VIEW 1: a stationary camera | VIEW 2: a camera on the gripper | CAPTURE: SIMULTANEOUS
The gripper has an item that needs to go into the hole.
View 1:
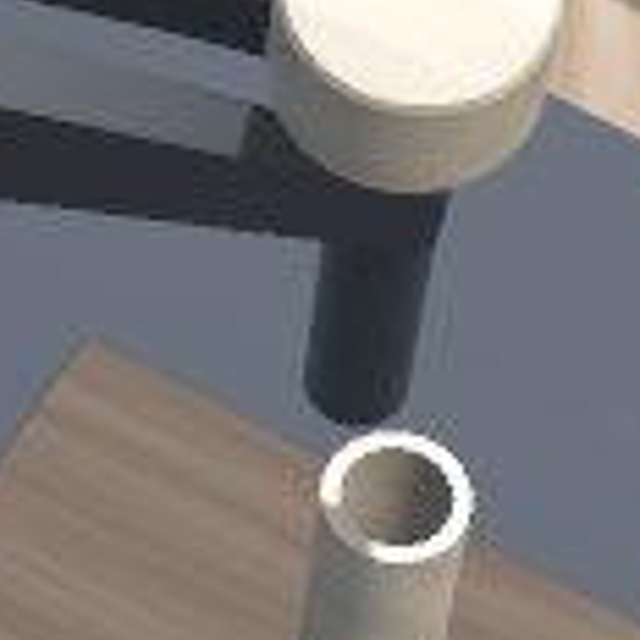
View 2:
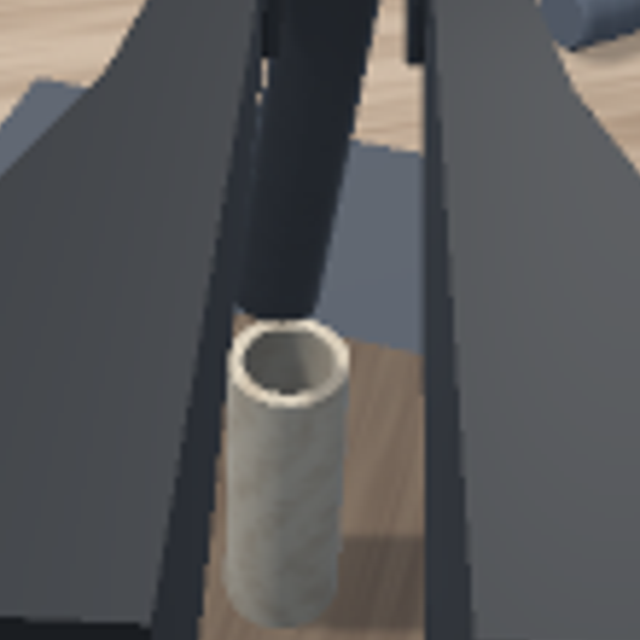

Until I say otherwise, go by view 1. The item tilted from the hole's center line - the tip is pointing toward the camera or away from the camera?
away

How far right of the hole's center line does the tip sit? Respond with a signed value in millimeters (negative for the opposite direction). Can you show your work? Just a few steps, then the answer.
Tip at (356, 378), hole at (396, 496)
Gap along the axis ≈ 13.0 mm
Pushed straight in, it lands at (342, 465)
Its miss has a component of 58.6 px left
Scale that way ≈ 12.66 px/mm
Offset = 58.6 / 12.66 = 4.6 mm
Answer: -4.6

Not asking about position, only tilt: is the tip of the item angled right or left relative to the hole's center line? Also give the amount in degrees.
0°

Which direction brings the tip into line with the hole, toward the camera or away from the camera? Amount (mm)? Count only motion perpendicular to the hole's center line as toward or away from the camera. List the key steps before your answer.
View 1: tip at (356, 378), hole at (396, 496)
View 2: tip at (274, 292), hole at (289, 360)
Let g be the gap along the axis, d the offset away from view 1's camera, and s the offset to the right in view 1
s ≈ -4.6 mm
In view 1 it looks 8.4 mm out along the axis: 0.52 g + 0.86 d + 0.01 s = 8.4
In view 2 it looks 5.9 mm out along the axis: 0.72 g - 0.06 d + 0.7 s = 5.9
Solving: g = 12.8 mm, d = 2.1 mm
Answer: toward, 2.1 mm
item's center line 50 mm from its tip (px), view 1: (406, 70)
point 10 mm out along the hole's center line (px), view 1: (408, 431)
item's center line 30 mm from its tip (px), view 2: (326, 15)
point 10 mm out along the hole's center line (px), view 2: (292, 282)
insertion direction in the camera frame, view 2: [-0.05, 0.86, 0.50]
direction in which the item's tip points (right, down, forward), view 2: [-0.16, 0.86, 0.48]
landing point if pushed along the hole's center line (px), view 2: (271, 396)

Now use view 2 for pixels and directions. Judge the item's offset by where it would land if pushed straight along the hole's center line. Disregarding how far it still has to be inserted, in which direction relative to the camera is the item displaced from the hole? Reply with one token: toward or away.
toward

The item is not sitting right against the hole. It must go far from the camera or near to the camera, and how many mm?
Far from the camera, by 4.8 mm.

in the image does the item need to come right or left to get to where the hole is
right
